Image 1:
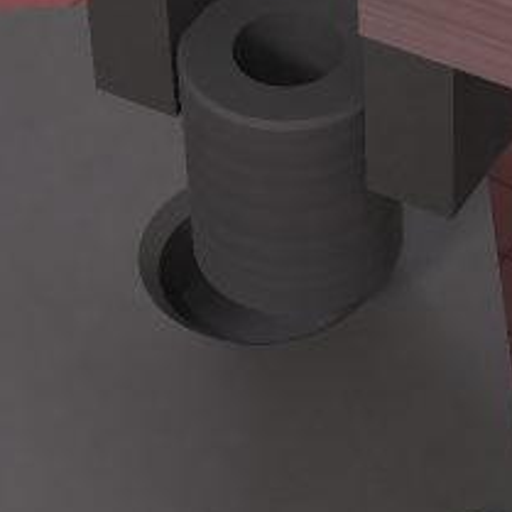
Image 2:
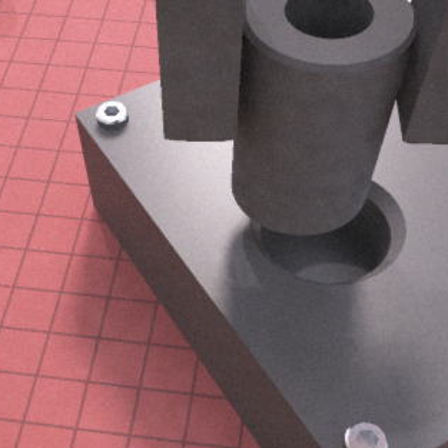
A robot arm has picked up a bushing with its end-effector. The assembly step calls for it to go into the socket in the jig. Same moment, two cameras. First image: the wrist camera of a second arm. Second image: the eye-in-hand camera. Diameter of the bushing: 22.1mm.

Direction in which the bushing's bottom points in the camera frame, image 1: [0.00, 0.71, 0.70]
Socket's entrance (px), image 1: [261, 252]
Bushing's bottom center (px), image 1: [298, 238]
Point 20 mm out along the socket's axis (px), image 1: [254, 118]
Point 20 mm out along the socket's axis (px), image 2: [352, 120]
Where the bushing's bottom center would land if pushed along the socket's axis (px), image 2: [293, 214]
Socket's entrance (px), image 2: [327, 222]

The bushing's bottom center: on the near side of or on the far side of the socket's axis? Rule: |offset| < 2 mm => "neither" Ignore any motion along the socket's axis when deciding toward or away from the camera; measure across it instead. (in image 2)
neither
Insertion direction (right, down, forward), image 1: [0.00, 0.72, 0.70]
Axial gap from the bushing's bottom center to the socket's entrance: 0.007 m
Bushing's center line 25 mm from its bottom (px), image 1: [289, 63]
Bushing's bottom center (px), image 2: [298, 184]
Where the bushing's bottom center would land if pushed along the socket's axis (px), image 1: [300, 281]
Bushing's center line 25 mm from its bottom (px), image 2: [326, 28]

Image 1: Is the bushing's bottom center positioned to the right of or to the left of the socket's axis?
Right
